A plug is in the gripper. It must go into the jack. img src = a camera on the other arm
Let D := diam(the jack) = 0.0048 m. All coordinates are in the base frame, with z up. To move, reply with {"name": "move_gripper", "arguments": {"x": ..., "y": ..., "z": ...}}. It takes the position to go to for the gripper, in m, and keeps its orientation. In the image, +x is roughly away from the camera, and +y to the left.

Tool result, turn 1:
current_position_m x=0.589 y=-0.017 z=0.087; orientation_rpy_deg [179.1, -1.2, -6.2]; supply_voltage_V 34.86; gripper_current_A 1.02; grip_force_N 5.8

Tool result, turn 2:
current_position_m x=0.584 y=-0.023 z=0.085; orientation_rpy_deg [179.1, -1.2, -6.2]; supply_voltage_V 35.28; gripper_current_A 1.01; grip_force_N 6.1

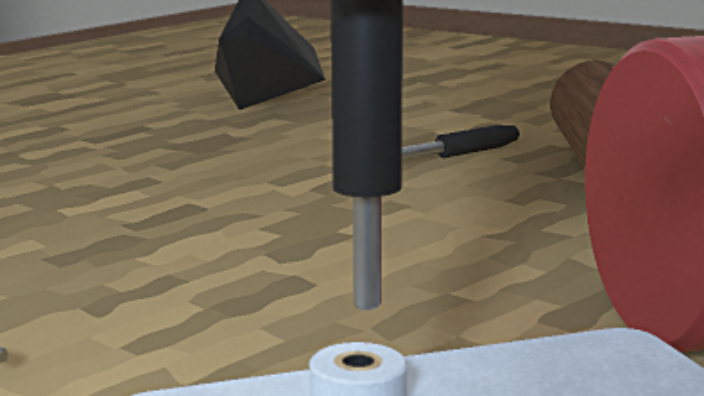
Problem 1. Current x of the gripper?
0.584 m

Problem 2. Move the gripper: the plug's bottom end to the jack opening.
{"name": "move_gripper", "arguments": {"x": 0.584, "y": -0.022, "z": 0.076}}

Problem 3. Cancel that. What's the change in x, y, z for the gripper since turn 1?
x=-0.005 y=-0.006 z=-0.002

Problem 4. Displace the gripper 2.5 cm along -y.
{"name": "move_gripper", "arguments": {"x": 0.584, "y": -0.048, "z": 0.085}}
